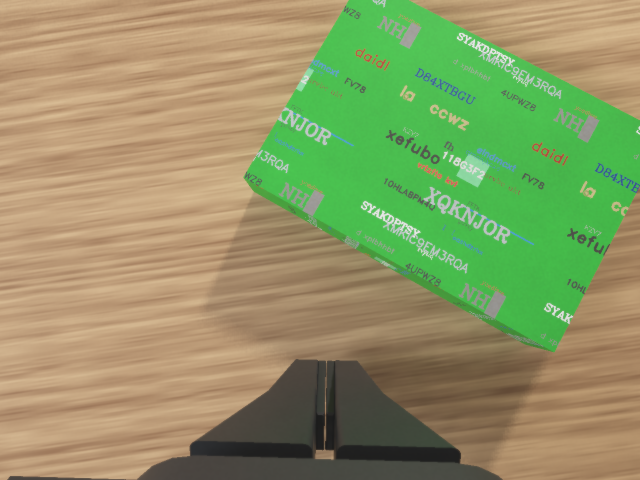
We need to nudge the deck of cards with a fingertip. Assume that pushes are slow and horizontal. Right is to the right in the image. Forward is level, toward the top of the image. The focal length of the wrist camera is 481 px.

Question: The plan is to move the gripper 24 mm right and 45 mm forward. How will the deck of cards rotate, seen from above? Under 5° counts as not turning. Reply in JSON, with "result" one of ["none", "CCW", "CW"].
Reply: {"result": "none"}

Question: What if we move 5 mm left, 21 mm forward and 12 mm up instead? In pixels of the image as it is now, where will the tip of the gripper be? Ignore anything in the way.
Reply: (308, 301)

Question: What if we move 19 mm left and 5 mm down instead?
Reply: (261, 373)
